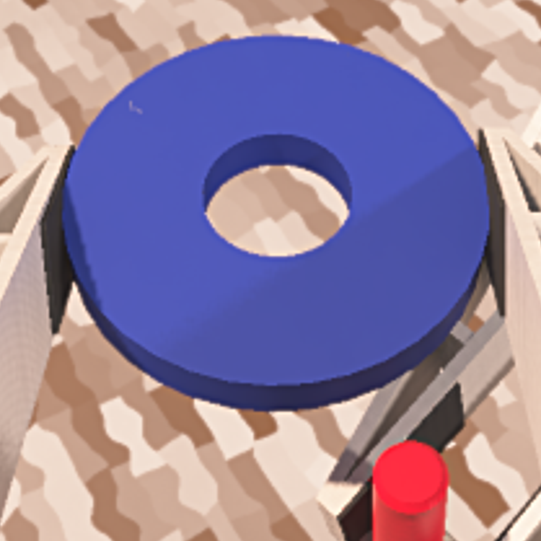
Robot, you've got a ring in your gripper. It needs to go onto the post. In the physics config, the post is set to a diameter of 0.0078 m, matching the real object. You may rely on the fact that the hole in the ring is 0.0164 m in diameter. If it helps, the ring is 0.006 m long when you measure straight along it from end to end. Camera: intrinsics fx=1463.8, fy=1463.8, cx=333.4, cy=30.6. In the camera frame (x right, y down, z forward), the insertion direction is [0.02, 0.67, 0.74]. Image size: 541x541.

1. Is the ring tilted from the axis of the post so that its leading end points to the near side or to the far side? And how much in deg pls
0.0°

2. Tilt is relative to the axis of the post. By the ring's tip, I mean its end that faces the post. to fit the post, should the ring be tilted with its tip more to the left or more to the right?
right

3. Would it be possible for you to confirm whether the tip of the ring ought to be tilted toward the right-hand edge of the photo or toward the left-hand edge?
It ought to be tilted toward the right-hand edge.

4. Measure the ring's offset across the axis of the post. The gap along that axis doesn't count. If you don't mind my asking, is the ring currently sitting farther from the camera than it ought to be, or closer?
farther
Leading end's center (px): (277, 223)
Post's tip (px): (411, 473)
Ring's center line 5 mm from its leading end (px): (277, 197)
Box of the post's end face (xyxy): [380, 445, 441, 502]
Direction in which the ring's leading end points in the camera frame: [-0.03, 0.67, 0.74]
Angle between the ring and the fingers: 60.5°
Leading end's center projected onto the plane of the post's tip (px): (278, 240)
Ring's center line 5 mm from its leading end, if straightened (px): (275, 198)
